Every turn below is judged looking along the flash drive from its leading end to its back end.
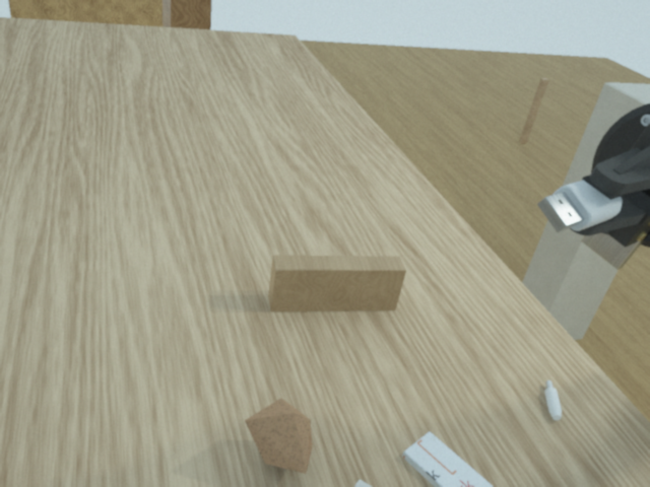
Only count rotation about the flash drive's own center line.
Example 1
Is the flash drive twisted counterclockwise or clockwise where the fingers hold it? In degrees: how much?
18° clockwise
